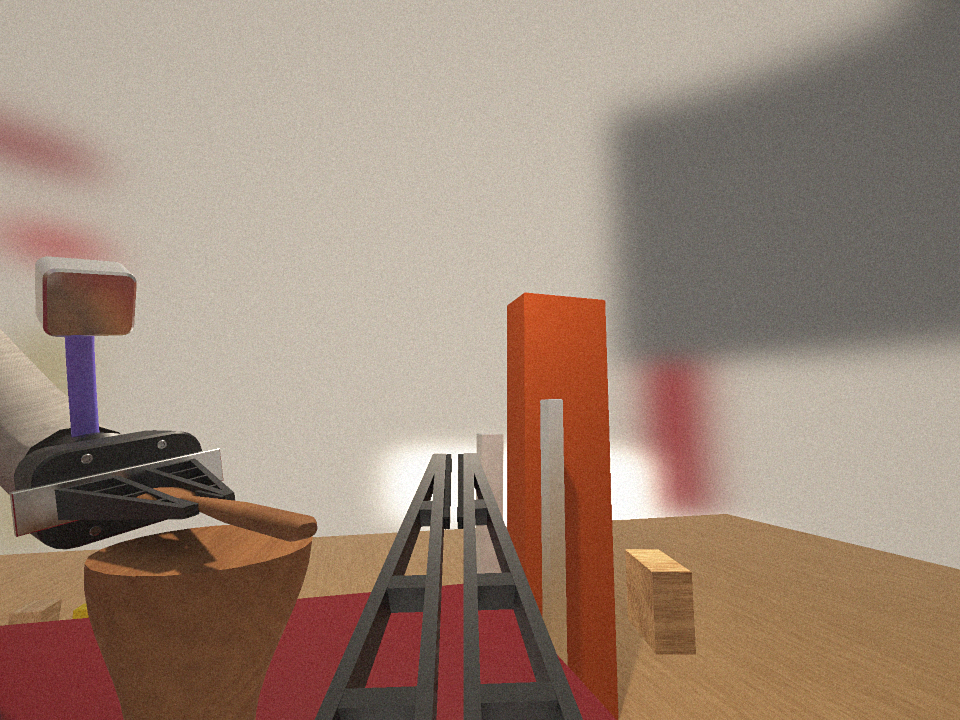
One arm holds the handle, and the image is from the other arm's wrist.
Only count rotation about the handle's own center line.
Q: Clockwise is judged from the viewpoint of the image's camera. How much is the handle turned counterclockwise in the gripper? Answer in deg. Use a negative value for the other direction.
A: -11
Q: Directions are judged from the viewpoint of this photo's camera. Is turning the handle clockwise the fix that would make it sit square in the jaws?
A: No
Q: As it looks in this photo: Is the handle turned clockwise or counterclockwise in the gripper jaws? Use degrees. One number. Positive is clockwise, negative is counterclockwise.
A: 11
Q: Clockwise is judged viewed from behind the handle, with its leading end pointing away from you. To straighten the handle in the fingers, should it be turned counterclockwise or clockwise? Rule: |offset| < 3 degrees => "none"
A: Clockwise
